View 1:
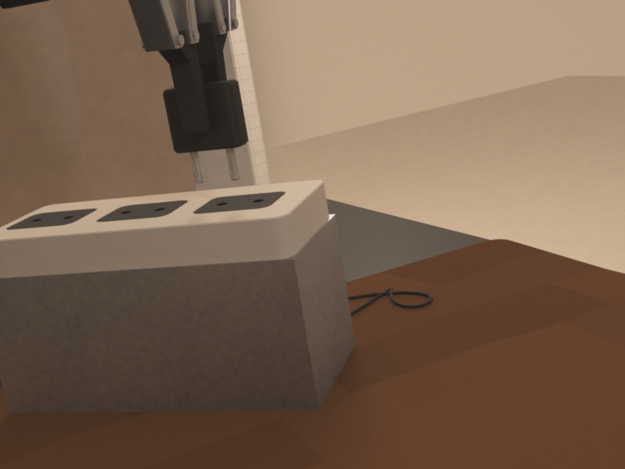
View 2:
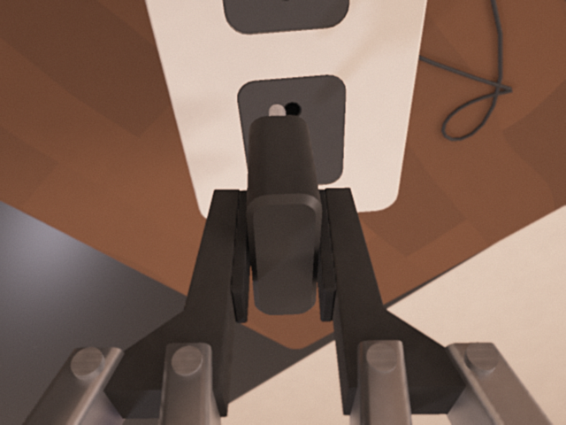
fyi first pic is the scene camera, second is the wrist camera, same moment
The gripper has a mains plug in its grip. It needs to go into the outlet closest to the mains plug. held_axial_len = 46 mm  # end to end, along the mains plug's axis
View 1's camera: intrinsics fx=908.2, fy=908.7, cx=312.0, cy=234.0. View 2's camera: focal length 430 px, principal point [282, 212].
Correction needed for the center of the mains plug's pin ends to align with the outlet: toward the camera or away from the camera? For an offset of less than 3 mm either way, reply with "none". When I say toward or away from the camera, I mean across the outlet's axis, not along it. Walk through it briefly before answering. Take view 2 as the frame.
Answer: View 2: tip at [277, 141], outlet at [293, 137]
View 1: tip at [217, 181], outlet at [239, 202]
Let g be the gap along the axis, d the offset away from view 2's camera, and s the offset to the right in view 2
s ≈ -4.9 mm
In view 2 it looks 0.4 mm out along the axis: 0.54 g + 0.84 d + 0.03 s = 0.4
In view 1 it looks 11.8 mm out along the axis: 0.98 g - 0.08 d + 0.2 s = 11.8
Solving: g = 12.4 mm, d = -7.3 mm
Final answer: away
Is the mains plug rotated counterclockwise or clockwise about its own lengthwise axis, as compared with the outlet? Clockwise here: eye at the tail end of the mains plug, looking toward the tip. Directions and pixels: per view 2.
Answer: clockwise
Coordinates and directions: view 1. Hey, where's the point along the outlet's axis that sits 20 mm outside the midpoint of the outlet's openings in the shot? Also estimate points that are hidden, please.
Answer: [232, 161]
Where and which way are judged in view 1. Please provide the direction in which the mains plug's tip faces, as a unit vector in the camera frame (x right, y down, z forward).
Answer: [0.15, 0.95, 0.26]
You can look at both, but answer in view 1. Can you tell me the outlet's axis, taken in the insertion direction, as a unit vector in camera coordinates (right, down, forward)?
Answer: [0.15, 0.95, 0.26]
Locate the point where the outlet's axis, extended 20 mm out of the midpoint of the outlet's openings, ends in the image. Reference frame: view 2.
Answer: [298, 176]
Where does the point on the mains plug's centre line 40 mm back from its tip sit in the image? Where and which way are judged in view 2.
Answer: [283, 244]
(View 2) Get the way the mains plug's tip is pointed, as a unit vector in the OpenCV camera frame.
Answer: [-0.04, -0.67, 0.74]
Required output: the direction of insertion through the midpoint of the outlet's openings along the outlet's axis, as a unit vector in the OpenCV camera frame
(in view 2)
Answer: [-0.05, -0.67, 0.74]
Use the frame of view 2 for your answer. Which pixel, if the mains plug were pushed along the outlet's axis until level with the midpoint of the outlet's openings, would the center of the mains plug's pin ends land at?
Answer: [276, 118]
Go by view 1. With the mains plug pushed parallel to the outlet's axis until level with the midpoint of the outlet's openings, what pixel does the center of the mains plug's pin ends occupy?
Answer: [222, 206]
